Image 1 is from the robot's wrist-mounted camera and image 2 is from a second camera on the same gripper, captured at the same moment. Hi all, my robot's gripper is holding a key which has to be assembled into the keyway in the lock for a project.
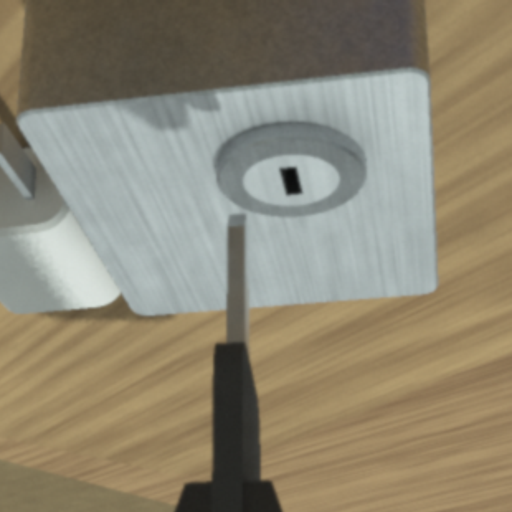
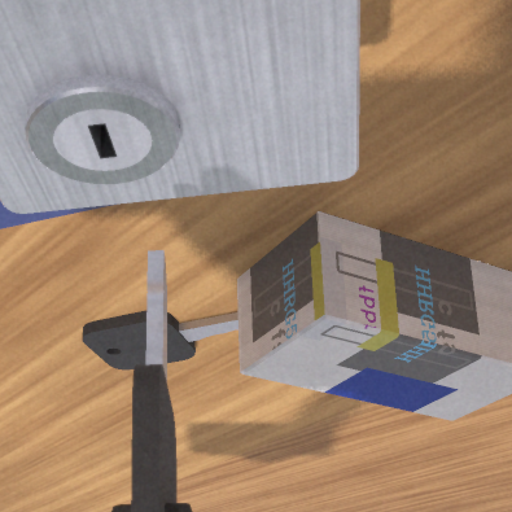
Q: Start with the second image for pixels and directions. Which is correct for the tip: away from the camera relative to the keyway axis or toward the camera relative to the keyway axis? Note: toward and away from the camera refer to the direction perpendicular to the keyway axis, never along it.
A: away
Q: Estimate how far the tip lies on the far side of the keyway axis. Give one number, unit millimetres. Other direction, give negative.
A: +9.5
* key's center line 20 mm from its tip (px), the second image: (156, 389)
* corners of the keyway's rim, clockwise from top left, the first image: (278, 167), (296, 165), (303, 193), (286, 195)
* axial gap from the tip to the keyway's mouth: 11.3 mm
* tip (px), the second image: (156, 254)
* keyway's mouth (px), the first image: (291, 181)
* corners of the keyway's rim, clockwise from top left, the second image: (87, 125), (105, 123), (117, 156), (100, 158)
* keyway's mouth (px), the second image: (102, 141)
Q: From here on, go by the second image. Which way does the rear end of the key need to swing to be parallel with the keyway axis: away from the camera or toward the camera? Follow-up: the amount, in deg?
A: 0.0°
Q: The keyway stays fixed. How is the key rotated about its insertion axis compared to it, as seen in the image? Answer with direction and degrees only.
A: clockwise 4.7 degrees
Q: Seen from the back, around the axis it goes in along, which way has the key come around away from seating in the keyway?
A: Clockwise
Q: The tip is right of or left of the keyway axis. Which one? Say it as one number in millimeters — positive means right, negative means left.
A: +7.4
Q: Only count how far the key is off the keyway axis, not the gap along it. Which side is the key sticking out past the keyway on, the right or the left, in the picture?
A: right
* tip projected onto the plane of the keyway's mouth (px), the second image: (156, 184)
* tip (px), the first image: (238, 218)
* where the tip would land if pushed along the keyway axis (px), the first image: (238, 140)
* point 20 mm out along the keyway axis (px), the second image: (99, 275)
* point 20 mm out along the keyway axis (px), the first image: (293, 316)
